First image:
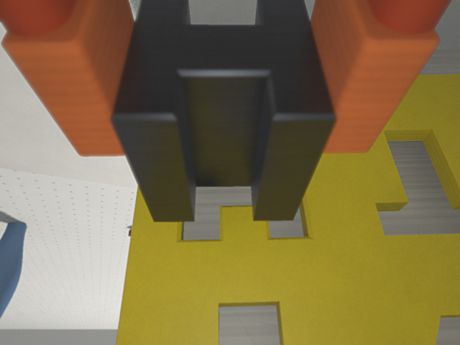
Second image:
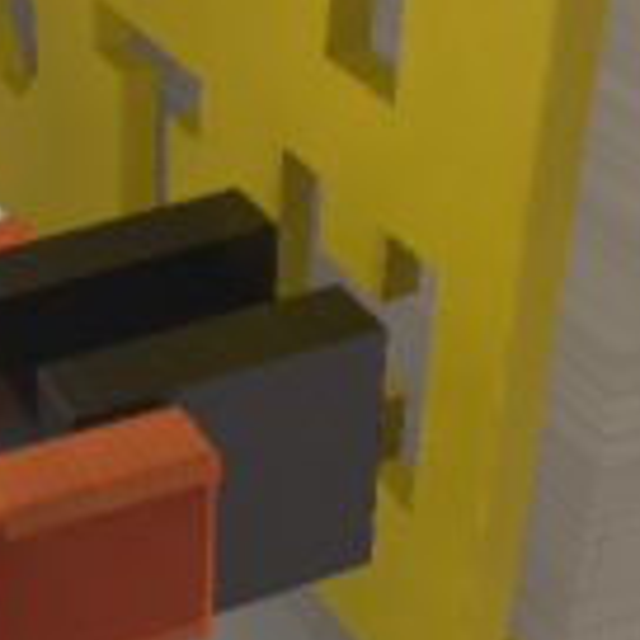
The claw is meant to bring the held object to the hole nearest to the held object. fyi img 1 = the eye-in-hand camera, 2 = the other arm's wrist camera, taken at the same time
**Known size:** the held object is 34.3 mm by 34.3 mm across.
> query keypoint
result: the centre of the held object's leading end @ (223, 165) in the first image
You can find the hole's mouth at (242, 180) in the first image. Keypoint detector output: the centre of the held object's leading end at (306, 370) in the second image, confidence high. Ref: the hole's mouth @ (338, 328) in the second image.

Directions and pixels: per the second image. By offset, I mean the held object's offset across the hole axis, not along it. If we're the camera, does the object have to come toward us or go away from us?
away from us

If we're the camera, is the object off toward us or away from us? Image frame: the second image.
toward us

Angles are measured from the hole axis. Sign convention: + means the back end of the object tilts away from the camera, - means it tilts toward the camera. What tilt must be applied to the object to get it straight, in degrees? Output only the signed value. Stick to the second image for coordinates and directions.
-2

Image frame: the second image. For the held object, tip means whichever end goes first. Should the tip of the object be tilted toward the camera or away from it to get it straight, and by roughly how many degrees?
Away from the camera, 2°

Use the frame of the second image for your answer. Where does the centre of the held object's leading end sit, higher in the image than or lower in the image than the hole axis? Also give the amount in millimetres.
3.9 mm lower

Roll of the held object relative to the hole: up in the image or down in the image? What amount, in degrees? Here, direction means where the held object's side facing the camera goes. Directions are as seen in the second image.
1° down
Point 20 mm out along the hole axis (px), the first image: (245, 140)
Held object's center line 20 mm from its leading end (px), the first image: (223, 115)
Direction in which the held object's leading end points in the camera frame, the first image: [-0.02, 0.55, 0.84]
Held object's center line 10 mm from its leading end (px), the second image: (232, 391)
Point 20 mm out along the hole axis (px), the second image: (196, 366)
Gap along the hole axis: 7.8 mm
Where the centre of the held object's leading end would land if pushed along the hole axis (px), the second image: (362, 354)
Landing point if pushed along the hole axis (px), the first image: (223, 179)
